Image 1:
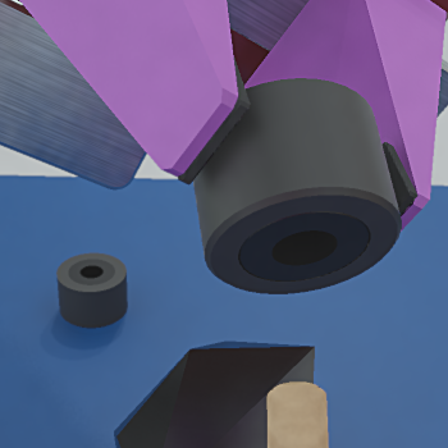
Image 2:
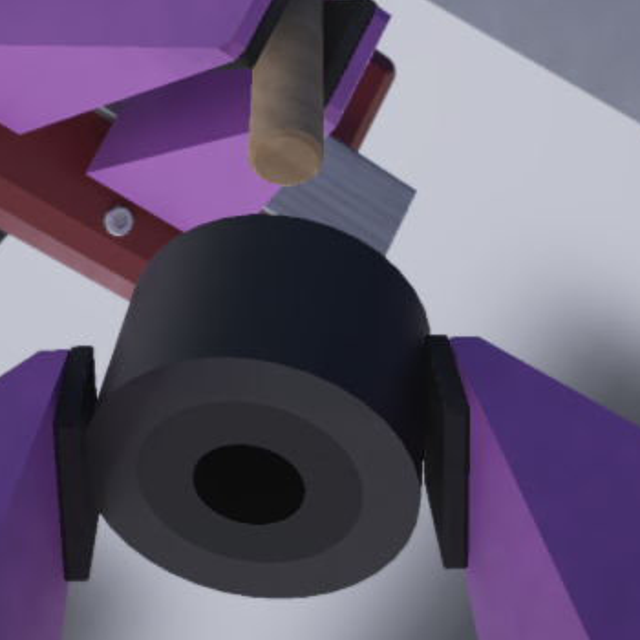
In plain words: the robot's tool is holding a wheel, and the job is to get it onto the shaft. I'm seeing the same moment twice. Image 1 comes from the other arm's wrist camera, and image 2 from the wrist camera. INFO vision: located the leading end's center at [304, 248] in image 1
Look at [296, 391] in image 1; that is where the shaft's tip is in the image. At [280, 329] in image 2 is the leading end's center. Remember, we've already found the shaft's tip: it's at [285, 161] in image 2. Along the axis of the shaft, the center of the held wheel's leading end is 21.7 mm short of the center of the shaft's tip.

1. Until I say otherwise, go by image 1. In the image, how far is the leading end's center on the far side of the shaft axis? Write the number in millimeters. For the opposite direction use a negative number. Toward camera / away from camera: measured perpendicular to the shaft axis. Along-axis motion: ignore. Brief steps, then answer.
Image 1: leading end at [304, 248], shaft at [296, 391]
Image 2: leading end at [280, 329], shaft at [285, 161]
Let g be the gap along the axis, d the offset away from image 1's camera, and s the offset to the right in image 1
s ≈ 1.8 mm
In image 1 it looks 21.0 mm out along the axis: 0.92 g - 0.38 d = 21.0
In image 2 it looks -0.2 mm across the axis (right is positive): 0.63 d + 0.78 s = -0.2
Solving: g = 21.8 mm, d = -2.5 mm
Final answer: -2.5
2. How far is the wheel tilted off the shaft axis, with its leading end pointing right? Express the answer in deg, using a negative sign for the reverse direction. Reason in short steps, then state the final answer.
Leading end at [304, 248]
10 mm back along its center line: [293, 192]
If it were straight, that would be at [302, 192]
The difference has a component of 9.6 px left
At about 6.55 px/mm, that's 9.6 / 6.55 = 1.5 mm
Its tail end leans asin(1.5 / 10) = 9° that way, so its leading end points right
Final answer: 9
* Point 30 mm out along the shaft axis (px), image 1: [291, 210]
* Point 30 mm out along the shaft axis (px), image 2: [280, 374]
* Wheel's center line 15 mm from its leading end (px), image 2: [257, 443]
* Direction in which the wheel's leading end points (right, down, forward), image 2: [0.15, -0.52, 0.84]
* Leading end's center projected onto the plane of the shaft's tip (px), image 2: [283, 182]
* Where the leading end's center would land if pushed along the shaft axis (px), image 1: [309, 384]
